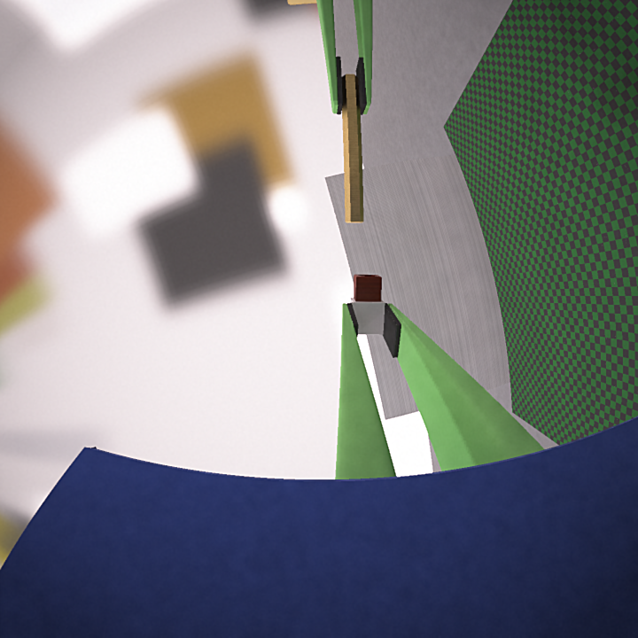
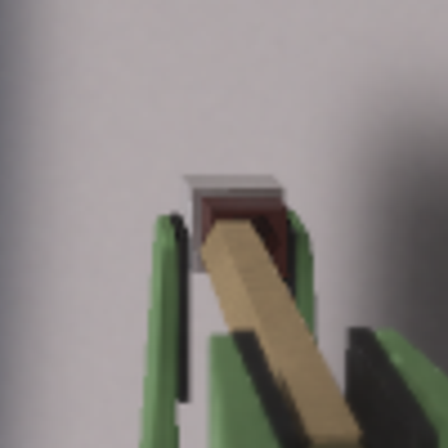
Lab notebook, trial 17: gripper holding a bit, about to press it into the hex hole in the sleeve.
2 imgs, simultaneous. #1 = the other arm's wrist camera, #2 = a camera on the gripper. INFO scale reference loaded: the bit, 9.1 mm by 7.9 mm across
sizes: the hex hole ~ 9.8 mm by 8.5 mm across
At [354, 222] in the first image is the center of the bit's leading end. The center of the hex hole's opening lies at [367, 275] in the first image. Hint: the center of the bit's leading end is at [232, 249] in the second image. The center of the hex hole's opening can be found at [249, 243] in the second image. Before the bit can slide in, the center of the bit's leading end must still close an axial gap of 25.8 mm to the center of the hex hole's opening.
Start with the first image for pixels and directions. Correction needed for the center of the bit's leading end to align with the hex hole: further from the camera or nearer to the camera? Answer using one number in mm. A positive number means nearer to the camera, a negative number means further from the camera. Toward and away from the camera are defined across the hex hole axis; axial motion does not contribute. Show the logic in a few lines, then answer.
The first image: leading end at [354, 222], hex hole at [367, 275]
The second image: leading end at [232, 249], hex hole at [249, 243]
Let g be the gap along the axis, d the offset away from the first image's camera, and s the offset to the right in the first image
s ≈ -6.7 mm
In the first image it looks 26.0 mm out along the axis: 1.0 g + 0.09 d = 26.0
In the second image it looks -2.3 mm across the axis (right is positive): 0.72 d + 0.7 s = -2.3
Solving: g = 25.7 mm, d = 3.3 mm
=> 3.3

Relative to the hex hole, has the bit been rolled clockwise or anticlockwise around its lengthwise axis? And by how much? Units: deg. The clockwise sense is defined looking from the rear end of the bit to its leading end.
0°

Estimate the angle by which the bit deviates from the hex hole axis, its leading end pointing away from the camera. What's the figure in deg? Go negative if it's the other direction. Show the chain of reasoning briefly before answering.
If it were straight, the bit would be seen about 95° from end-on
It's seen about 91° from end-on
Its rear end leans 95 - 91 = 4° nearer to the camera, so its leading end points further from the camera
=> 4

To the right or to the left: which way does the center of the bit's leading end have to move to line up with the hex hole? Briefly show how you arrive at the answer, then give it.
Leading end at [354, 222], hex hole at [367, 275]
Gap along the axis ≈ 25.8 mm
Pushed straight in, it lands at [353, 274]
Its miss has a component of 13.6 px to the left
Scale that way ≈ 2.03 px/mm
Offset = 13.6 / 2.03 = 6.7 mm
=> Right
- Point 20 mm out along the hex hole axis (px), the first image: [368, 234]
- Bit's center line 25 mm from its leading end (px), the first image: [353, 173]
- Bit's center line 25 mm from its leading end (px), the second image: [255, 300]
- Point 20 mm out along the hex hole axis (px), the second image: [270, 268]
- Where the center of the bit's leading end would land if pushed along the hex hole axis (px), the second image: [209, 218]
